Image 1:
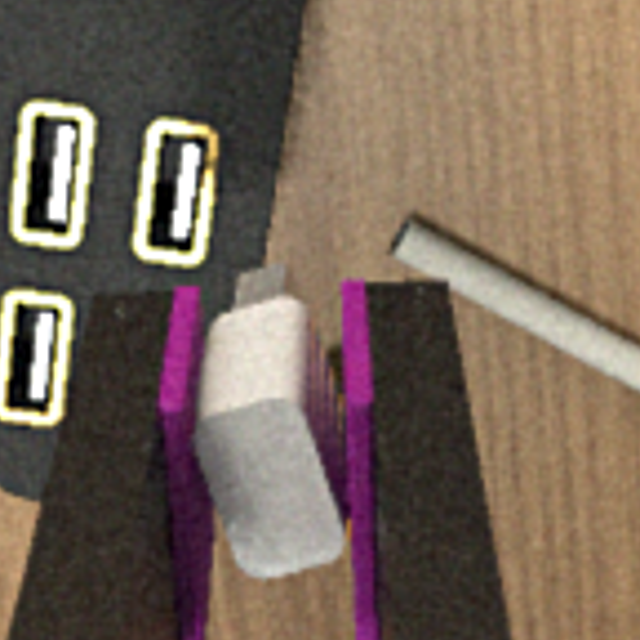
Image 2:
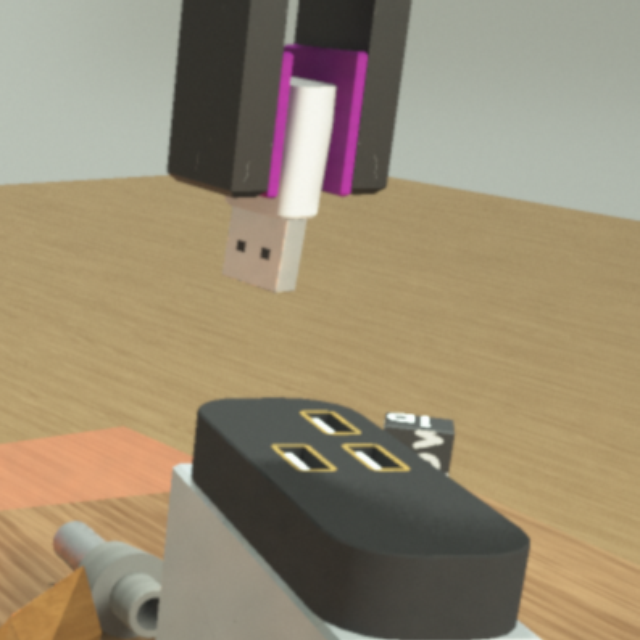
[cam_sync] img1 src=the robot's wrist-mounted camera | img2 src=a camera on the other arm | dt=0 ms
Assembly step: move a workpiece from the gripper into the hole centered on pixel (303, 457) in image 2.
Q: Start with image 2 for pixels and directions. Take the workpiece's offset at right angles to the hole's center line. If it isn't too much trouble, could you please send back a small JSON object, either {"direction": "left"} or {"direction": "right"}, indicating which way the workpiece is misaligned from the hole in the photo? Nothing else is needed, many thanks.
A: {"direction": "left"}
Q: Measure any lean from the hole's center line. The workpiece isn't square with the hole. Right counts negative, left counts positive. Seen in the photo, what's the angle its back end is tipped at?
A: -3°
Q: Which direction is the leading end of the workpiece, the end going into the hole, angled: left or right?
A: left
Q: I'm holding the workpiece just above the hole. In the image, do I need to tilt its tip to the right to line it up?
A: Yes
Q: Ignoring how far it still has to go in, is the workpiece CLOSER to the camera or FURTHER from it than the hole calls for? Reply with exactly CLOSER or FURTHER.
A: CLOSER
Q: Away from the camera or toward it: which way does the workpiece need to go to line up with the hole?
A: away
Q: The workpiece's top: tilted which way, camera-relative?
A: Toward the camera.
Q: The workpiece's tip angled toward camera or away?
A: away
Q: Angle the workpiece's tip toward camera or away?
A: toward
